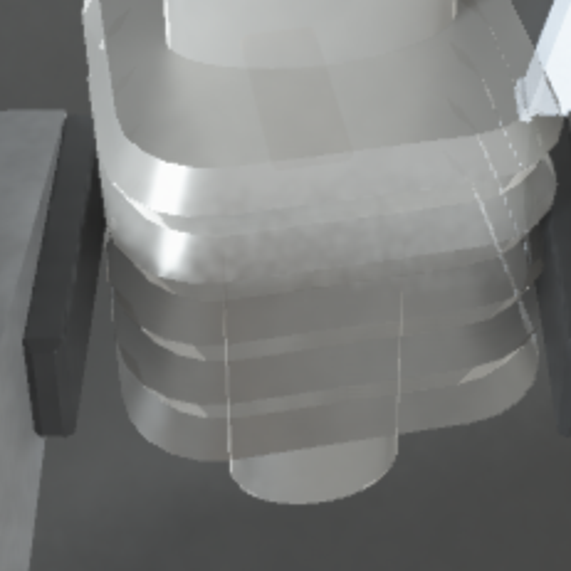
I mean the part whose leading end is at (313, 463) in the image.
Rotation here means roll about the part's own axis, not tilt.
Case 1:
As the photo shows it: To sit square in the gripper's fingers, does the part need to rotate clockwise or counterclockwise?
Clockwise
